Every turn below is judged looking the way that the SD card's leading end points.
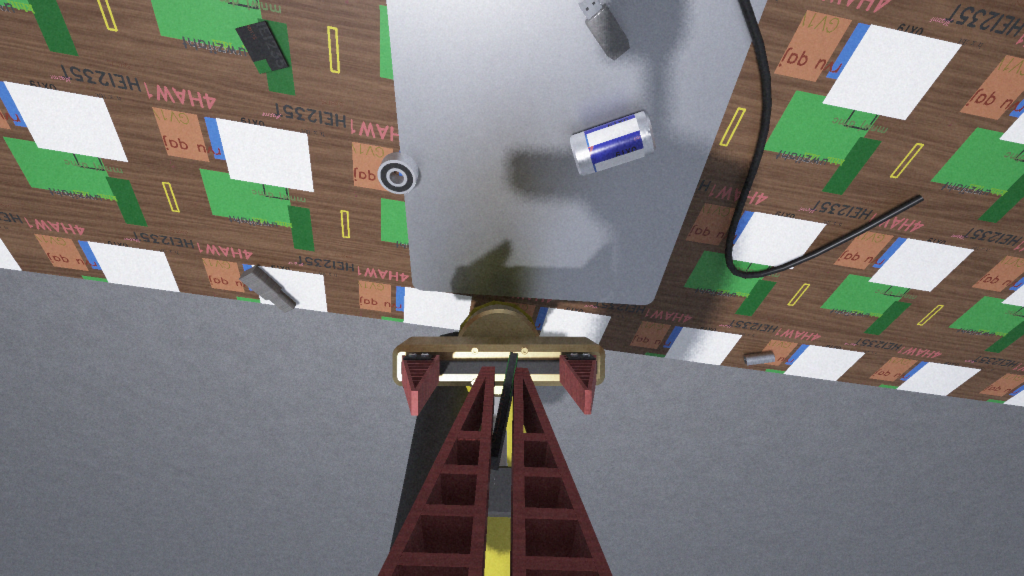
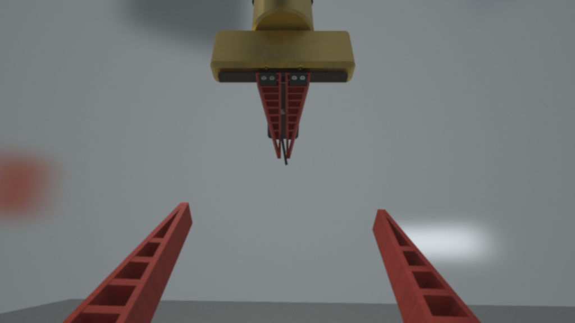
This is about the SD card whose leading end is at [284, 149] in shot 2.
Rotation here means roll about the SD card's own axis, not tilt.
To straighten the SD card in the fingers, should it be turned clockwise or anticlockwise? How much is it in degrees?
anticlockwise, 9°
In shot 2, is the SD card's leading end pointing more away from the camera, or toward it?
toward
